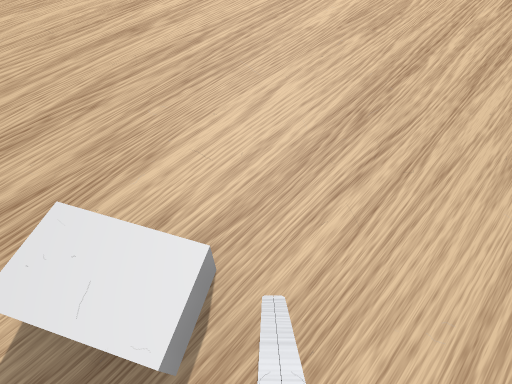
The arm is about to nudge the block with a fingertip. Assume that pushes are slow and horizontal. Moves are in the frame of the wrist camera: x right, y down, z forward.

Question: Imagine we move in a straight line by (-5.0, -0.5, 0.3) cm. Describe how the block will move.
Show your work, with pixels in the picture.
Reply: The push goes from (272, 300) to (169, 288).
In the picture, it goes mostly left.
The center of mass is at (113, 284).
The push's line passes through the center of mass.
Pushing left, through the center of mass, slides it with almost no turn.
Answer: It slides along with almost no turn.

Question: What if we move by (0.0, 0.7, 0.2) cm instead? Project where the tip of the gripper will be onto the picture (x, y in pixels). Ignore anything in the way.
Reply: (272, 313)
